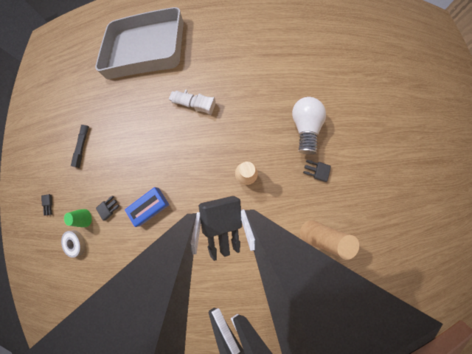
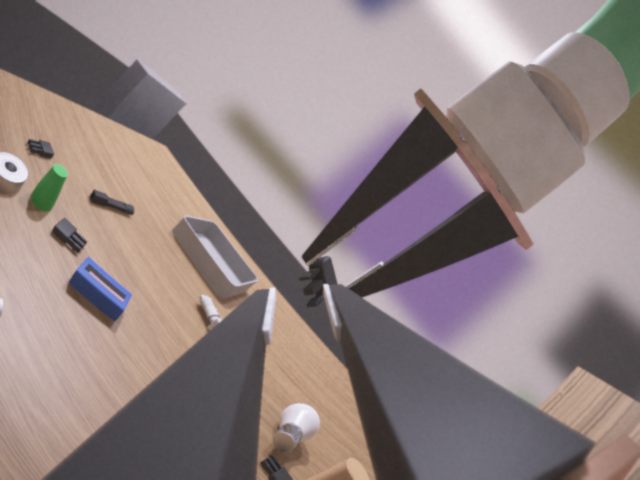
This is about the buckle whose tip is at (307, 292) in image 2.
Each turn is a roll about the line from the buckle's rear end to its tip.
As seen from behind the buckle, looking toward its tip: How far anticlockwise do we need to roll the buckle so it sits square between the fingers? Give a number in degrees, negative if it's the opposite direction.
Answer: -24
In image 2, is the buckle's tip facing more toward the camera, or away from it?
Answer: Toward
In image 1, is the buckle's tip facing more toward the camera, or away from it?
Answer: Away
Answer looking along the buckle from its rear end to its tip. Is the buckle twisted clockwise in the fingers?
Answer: No
